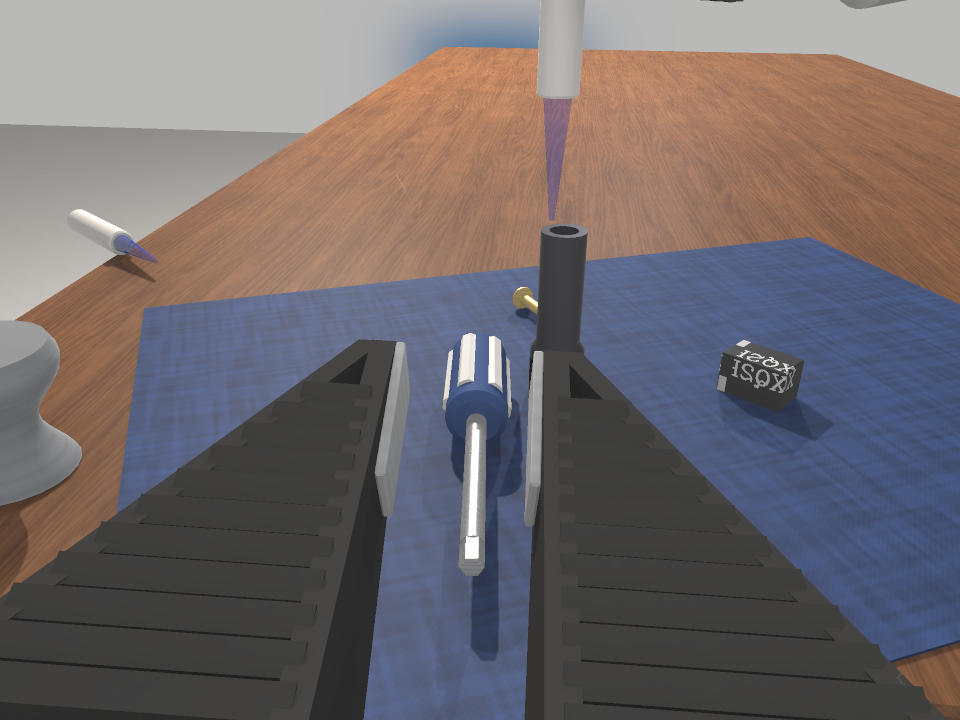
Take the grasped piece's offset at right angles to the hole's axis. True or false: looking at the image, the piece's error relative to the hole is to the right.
False
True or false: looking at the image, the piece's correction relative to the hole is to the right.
True
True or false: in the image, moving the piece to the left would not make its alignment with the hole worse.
False
